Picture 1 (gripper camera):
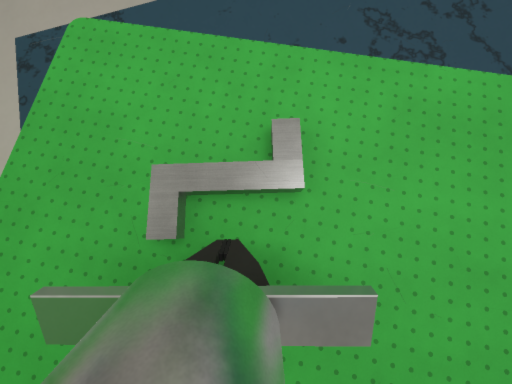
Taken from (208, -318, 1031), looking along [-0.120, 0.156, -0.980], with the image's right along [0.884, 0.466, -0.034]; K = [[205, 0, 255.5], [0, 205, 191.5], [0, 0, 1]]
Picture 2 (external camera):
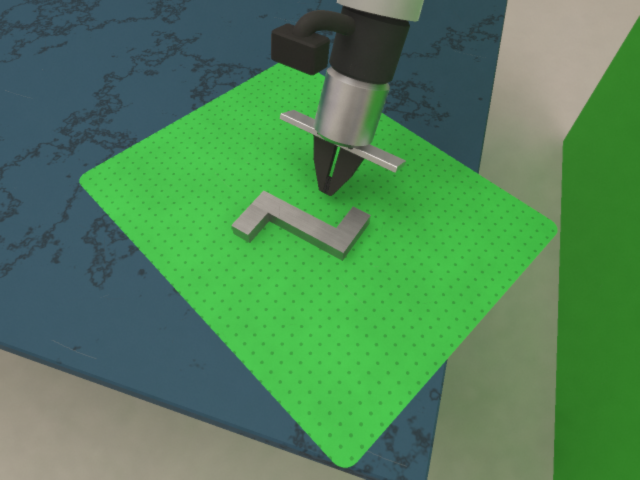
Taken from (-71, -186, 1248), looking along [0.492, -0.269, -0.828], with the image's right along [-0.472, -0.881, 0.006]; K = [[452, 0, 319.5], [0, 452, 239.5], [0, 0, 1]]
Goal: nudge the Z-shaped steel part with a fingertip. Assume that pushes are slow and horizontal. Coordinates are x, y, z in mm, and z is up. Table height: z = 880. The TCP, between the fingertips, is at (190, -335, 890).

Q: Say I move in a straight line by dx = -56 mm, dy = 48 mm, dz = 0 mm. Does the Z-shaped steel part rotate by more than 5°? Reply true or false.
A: true

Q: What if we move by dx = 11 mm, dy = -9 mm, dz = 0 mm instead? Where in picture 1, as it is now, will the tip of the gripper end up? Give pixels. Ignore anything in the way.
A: (236, 262)

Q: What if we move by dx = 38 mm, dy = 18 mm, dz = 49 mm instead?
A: (305, 252)

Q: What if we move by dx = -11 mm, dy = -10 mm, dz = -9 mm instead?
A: (210, 247)
